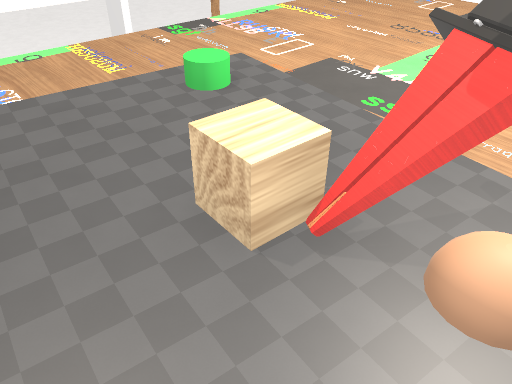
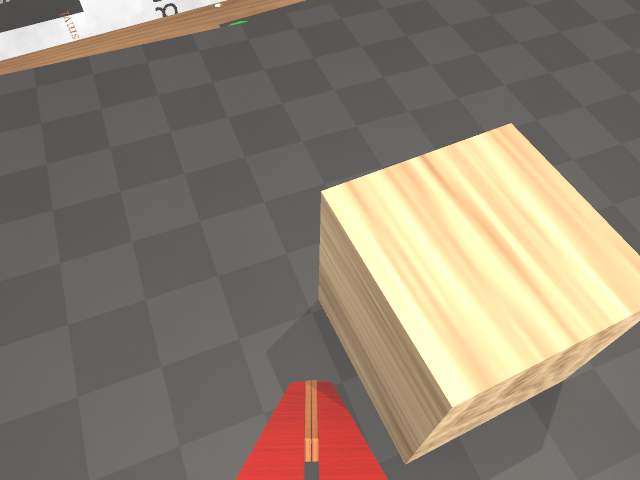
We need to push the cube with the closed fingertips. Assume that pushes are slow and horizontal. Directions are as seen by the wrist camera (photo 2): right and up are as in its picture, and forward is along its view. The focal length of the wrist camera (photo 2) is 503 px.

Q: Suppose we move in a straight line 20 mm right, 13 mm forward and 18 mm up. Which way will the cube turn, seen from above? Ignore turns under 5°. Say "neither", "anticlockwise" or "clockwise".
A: clockwise

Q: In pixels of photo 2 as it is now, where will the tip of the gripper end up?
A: (378, 316)
